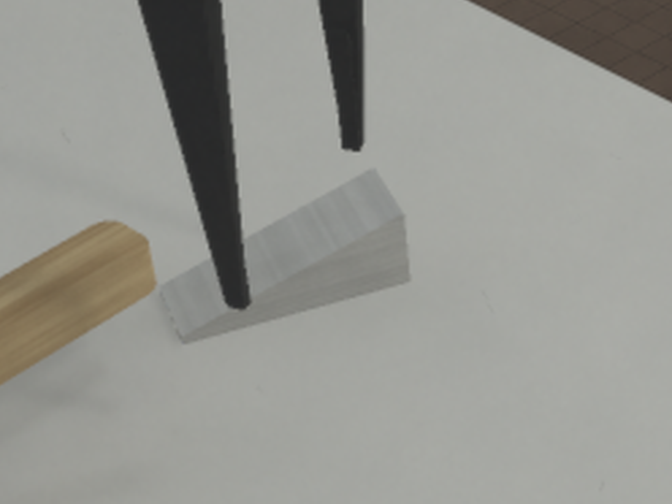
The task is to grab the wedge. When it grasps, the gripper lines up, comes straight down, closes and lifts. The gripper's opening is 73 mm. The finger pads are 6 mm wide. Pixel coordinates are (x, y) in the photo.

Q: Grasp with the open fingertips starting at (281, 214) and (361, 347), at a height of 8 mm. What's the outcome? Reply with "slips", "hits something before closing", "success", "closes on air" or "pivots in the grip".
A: success
